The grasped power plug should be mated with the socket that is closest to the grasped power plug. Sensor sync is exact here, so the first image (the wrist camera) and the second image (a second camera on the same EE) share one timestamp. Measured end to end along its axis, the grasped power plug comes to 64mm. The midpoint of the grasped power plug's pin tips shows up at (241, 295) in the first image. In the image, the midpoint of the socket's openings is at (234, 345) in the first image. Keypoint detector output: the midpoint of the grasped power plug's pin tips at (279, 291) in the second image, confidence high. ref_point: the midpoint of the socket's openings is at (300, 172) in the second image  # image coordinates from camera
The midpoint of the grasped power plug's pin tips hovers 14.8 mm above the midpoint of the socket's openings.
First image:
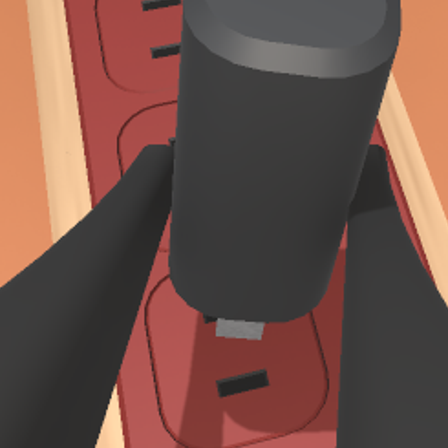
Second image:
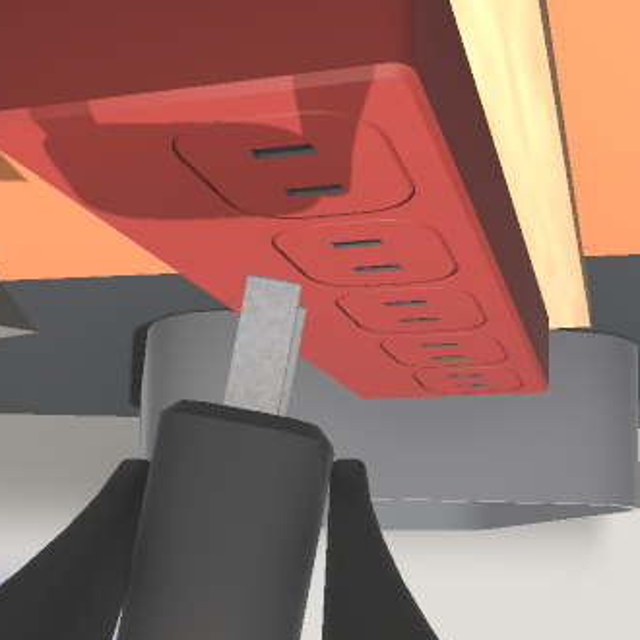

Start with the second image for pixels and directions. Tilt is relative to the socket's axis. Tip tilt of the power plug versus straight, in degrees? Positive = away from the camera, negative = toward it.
-3°
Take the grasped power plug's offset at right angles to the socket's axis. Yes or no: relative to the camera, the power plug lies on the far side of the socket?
Yes
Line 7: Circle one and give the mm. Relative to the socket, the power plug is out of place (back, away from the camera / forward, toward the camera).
Back, away from the camera, 1.0 mm
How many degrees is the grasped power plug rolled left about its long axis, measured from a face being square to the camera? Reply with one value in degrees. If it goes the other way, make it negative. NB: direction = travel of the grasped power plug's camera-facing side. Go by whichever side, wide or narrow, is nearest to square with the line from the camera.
6
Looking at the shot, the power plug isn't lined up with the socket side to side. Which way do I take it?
Right
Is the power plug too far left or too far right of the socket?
left
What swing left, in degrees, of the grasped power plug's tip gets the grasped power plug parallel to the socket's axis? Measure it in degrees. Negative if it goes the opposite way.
10
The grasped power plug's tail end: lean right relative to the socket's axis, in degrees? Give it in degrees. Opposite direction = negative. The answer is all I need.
-10
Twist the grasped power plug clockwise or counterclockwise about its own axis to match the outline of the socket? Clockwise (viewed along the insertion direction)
Counterclockwise
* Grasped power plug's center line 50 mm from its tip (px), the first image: (282, 52)
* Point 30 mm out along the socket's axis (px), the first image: (212, 245)
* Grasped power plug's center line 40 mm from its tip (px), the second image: (218, 611)
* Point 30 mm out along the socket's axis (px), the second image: (296, 412)
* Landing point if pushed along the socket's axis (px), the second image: (281, 174)
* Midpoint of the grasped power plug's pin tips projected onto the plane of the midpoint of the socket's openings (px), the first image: (250, 341)
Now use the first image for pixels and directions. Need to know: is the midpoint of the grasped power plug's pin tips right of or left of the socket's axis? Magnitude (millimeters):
Right, 2.5 mm
